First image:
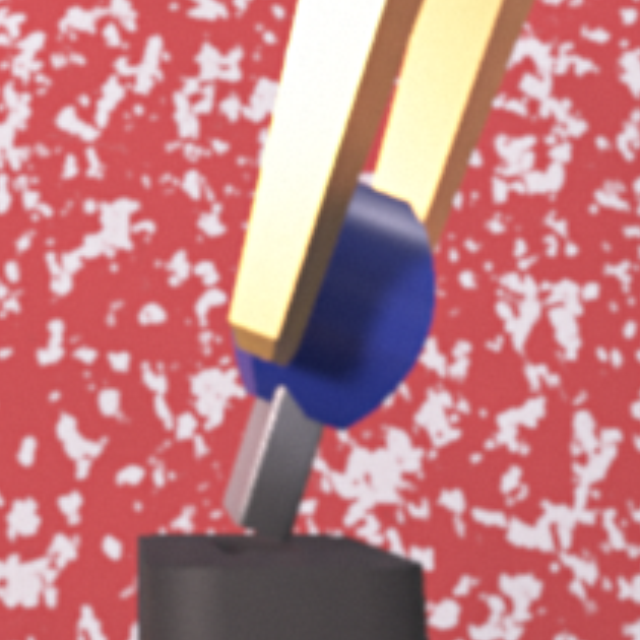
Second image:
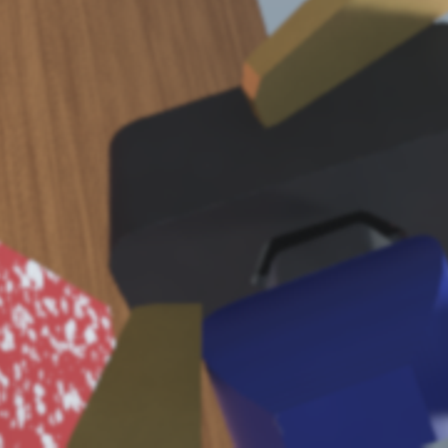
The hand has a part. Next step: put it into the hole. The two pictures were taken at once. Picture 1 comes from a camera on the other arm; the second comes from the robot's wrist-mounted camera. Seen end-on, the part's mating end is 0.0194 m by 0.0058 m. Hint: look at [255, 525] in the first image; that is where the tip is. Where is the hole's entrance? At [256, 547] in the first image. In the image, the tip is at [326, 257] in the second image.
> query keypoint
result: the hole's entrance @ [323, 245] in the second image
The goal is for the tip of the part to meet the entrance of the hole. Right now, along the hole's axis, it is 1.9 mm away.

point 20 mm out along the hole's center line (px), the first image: [248, 328]
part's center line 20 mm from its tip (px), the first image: [319, 322]
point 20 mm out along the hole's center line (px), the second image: [349, 388]
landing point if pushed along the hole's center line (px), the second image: [323, 245]
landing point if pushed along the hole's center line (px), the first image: [256, 547]
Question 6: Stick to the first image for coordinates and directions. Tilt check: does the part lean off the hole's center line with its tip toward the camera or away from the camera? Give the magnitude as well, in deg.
away, 2°
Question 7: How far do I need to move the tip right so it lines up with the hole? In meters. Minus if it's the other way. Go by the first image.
0.000
